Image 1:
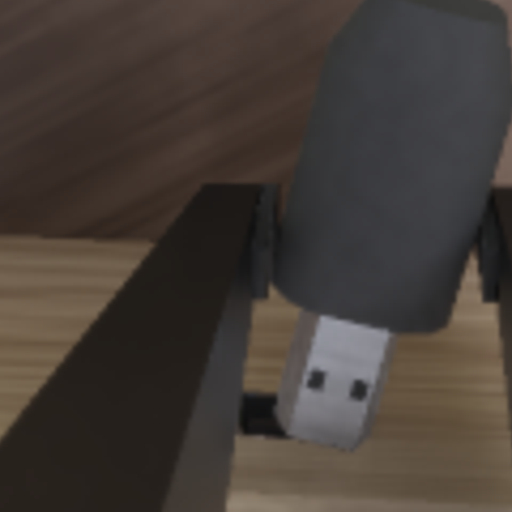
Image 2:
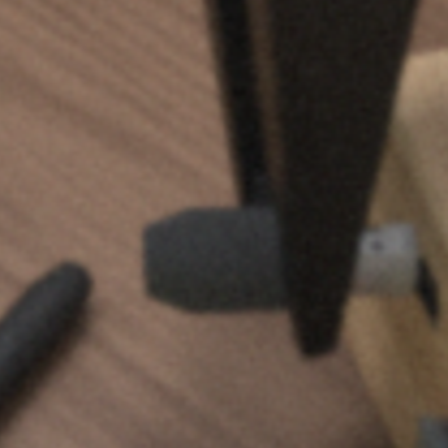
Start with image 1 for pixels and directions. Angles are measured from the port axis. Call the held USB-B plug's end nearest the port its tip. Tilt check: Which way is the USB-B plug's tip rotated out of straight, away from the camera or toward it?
The tip is rotated 3° away from the camera.
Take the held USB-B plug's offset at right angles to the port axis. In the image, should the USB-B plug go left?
Yes
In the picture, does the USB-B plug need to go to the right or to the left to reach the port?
It needs to go to the left.
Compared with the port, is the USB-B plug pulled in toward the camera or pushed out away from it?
Pulled in
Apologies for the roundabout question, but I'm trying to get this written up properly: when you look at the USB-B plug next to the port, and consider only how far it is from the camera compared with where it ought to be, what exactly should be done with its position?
Move it farther from the camera
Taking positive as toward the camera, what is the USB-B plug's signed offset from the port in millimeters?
+3.9 mm
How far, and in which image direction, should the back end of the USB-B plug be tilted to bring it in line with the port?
14° to the left
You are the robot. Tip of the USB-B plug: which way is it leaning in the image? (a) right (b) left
b
